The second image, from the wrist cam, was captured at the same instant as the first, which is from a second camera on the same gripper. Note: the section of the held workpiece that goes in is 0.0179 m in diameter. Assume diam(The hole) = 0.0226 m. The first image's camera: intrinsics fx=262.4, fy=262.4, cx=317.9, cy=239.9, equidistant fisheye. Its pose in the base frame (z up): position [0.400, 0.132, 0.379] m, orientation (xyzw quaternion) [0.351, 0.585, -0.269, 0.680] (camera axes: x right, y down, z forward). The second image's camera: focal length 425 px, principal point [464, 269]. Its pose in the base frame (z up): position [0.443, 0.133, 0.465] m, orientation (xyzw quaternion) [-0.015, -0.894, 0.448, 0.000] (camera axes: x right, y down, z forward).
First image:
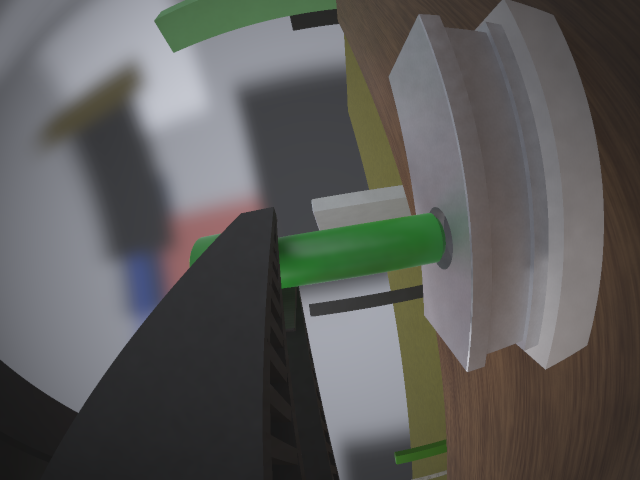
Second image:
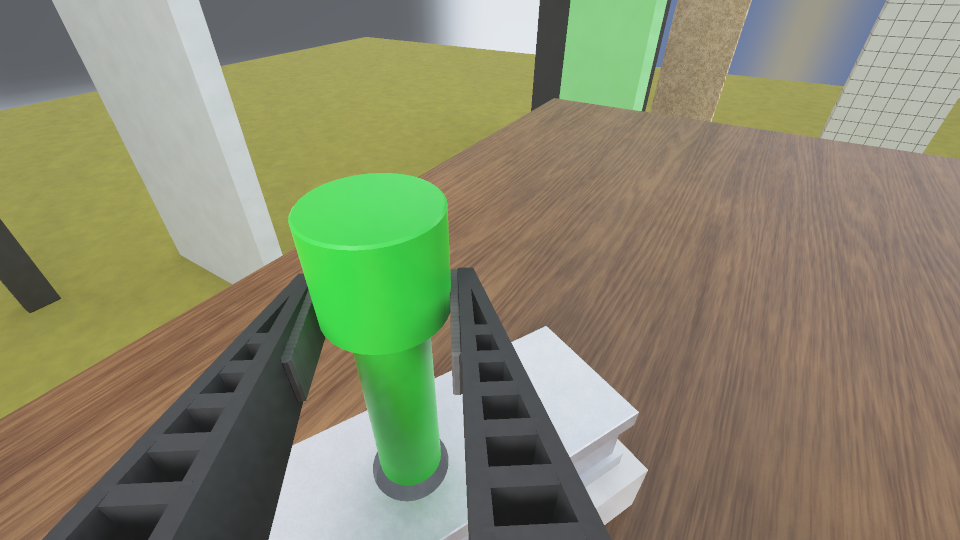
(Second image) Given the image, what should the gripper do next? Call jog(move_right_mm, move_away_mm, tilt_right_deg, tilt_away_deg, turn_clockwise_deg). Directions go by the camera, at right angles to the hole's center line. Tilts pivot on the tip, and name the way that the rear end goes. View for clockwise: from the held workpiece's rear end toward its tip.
jog(-0.3, -0.9, 0, 0, 0)
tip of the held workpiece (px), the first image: [437, 236]
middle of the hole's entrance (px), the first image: [439, 238]
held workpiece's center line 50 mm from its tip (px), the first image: [299, 259]
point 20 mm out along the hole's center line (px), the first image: [386, 247]
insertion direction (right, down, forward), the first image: [0.98, -0.16, -0.07]
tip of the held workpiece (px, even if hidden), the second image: [411, 459]
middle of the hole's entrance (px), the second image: [411, 462]
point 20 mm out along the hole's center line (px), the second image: [404, 423]
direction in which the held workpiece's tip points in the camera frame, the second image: [0.01, 0.80, 0.60]
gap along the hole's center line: 0.2 mm
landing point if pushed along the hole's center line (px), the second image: [411, 459]
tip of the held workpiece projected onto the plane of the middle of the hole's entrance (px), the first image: [438, 236]
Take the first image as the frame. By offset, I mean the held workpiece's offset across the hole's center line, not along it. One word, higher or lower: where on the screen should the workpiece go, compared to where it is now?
lower
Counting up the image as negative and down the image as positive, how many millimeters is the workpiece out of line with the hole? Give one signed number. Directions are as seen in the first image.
-0.7 mm
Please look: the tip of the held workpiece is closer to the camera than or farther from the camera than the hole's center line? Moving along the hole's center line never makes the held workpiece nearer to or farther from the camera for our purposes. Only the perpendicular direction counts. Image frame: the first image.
farther
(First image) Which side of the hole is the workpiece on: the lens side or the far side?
the far side
